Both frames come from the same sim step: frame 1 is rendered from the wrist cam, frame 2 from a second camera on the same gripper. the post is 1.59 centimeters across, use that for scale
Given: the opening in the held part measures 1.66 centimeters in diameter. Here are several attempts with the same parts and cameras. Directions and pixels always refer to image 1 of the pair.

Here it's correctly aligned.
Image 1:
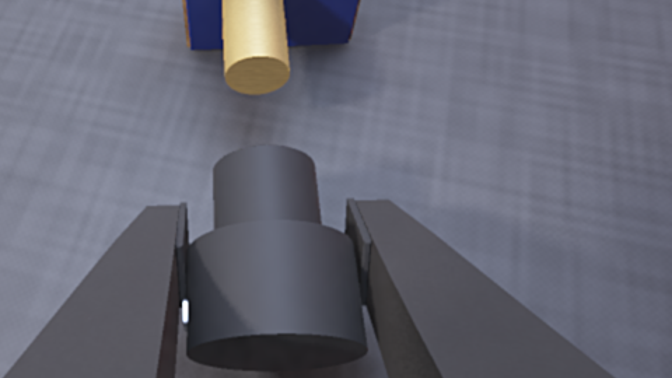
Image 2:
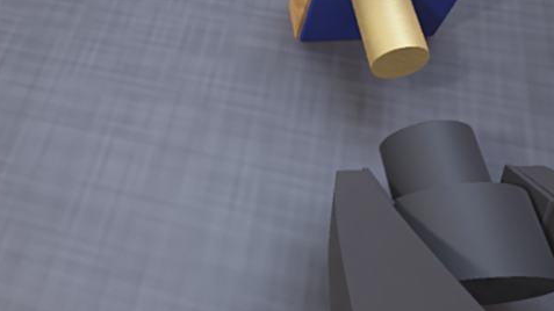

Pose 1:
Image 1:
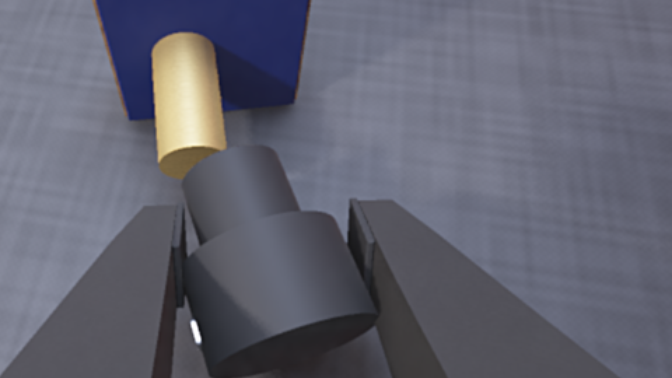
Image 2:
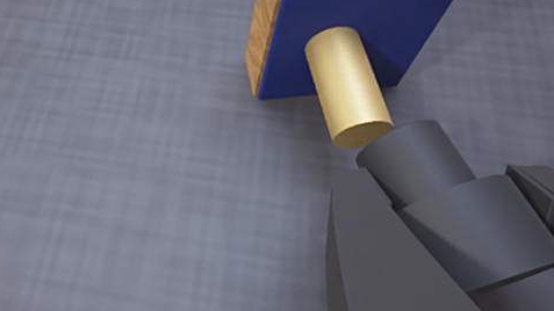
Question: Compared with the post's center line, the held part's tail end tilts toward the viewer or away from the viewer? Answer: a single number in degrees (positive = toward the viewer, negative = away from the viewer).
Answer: 0
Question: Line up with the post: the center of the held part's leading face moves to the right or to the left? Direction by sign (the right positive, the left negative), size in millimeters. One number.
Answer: -8
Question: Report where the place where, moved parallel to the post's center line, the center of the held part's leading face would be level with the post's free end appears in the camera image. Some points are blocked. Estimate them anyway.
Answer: (228, 160)
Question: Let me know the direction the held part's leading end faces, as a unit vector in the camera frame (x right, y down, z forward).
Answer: [-0.27, -0.82, 0.50]
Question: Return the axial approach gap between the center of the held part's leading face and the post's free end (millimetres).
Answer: 3
